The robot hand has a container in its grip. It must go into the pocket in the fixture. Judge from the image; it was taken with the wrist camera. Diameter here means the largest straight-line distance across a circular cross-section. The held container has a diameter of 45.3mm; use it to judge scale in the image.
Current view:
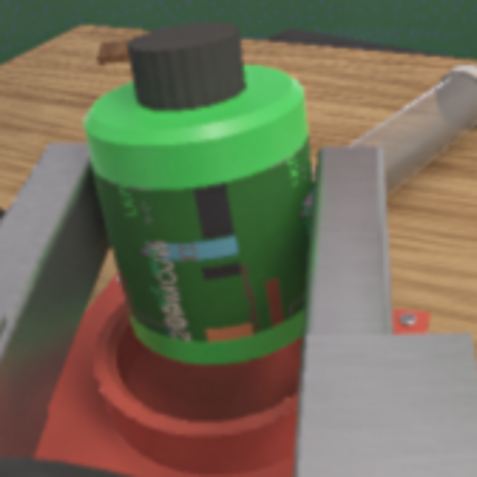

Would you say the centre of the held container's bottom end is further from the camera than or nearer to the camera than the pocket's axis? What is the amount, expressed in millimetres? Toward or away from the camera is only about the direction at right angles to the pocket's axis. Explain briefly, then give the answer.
Bottom at [229, 308], pocket at [216, 338]
Gap along the axis ≈ 10.7 mm
Pushed straight in, it lands at [235, 342]
Its miss has a component of 7.3 px nearer to the camera
Scale that way ≈ 2.76 px/mm
Offset = 7.3 / 2.76 = 2.6 mm
=> 2.6 mm nearer

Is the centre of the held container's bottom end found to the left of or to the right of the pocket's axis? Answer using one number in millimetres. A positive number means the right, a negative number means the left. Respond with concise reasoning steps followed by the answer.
Bottom at [229, 308], pocket at [216, 338]
Gap along the axis ≈ 10.7 mm
Pushed straight in, it lands at [235, 342]
Its miss has a component of 18.4 px to the right
Scale that way ≈ 4.15 px/mm
Offset = 18.4 / 4.15 = 4.4 mm
=> 4.4

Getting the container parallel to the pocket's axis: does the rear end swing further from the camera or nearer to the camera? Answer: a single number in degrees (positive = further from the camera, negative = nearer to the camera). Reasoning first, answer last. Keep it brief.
If it were straight, the container would be seen about 50° from end-on
It's seen about 56° from end-on
Its rear end leans 56 - 50 = 6° further from the camera, so its bottom points nearer to the camera
=> -6

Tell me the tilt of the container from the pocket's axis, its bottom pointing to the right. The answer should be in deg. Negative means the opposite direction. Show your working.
Bottom at [229, 308]
50 mm back along its center line: [193, 103]
If it were straight, that would be at [197, 112]
The difference has a component of 3.0 px to the left
At about 4.98 px/mm, that's 3.0 / 4.98 = 0.6 mm
Its rear end leans asin(0.6 / 50) = 1° that way, so its bottom points to the right
=> 1
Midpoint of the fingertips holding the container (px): [213, 188]
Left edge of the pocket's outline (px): [114, 353]
